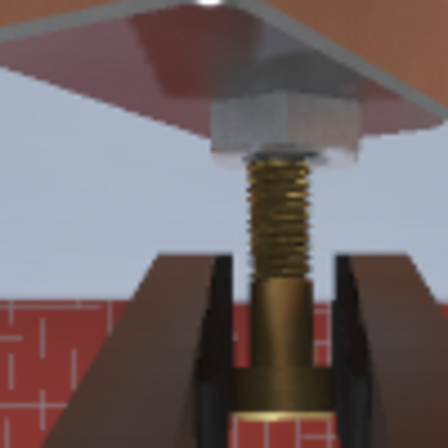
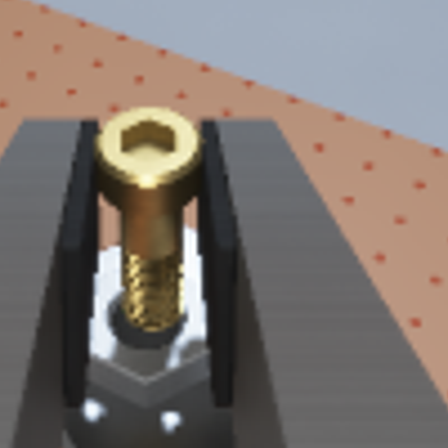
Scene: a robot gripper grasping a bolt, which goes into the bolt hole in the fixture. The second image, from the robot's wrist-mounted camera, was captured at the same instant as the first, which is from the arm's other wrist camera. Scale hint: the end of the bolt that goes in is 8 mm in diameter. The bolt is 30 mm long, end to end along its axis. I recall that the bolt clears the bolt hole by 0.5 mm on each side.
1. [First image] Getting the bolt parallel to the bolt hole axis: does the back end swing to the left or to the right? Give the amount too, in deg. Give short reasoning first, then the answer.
Tip at (278, 164)
30 mm back along its center line: (283, 417)
If it were straight, that would be at (278, 417)
The difference has a component of 5.0 px to the right
At about 8.58 px/mm, that's 5.0 / 8.58 = 0.6 mm
Its back end leans asin(0.6 / 30) = 1° that way, so its tip points to the left
Answer: 1° left
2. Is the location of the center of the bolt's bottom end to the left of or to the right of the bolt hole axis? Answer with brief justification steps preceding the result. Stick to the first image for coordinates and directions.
Tip at (278, 164), bolt hole at (285, 160)
Gap along the axis ≈ 0.2 mm
Pushed straight in, it lands at (278, 162)
Its miss has a component of 7.3 px to the left
Scale that way ≈ 8.34 px/mm
Offset = 7.3 / 8.34 = 0.9 mm
Answer: left
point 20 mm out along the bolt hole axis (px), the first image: (285, 328)
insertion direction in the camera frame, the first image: [0.00, -0.99, 0.15]
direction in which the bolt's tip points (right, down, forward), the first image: [-0.02, -0.99, 0.14]
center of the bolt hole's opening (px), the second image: (146, 315)
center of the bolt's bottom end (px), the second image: (153, 307)
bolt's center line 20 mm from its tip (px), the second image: (150, 202)
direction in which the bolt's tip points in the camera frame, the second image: [0.02, 0.75, 0.66]
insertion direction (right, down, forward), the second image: [0.00, 0.74, 0.67]
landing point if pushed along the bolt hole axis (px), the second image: (153, 308)
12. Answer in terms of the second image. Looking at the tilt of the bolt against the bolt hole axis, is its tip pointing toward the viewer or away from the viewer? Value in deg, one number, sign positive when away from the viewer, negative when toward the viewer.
0
